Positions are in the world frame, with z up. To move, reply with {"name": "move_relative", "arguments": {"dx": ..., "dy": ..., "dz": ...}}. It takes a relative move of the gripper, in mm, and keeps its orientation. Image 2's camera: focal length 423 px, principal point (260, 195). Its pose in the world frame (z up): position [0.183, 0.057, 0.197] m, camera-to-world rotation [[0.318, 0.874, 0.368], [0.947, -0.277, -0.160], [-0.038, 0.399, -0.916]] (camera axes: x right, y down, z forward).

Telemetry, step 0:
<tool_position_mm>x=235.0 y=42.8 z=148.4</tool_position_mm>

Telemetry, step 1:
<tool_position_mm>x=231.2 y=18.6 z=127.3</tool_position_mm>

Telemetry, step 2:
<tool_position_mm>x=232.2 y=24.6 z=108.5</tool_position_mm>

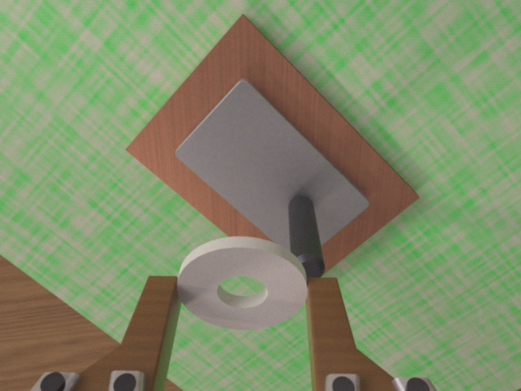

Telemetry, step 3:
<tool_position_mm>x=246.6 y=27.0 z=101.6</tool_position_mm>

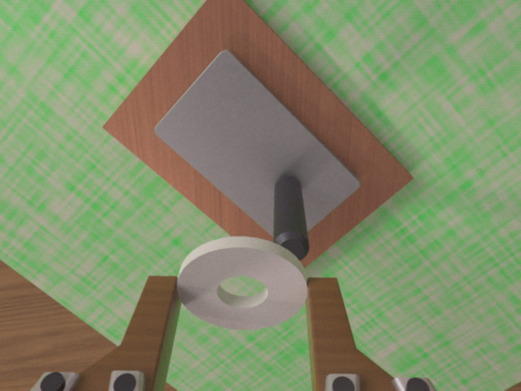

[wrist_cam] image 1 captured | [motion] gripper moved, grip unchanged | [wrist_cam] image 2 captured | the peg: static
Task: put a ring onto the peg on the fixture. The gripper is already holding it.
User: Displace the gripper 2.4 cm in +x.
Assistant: {"name": "move_relative", "arguments": {"dx": 24.0, "dy": 0.0, "dz": 0.0}}

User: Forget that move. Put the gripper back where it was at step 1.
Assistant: {"name": "move_relative", "arguments": {"dx": -15.4, "dy": -8.4, "dz": 25.7}}
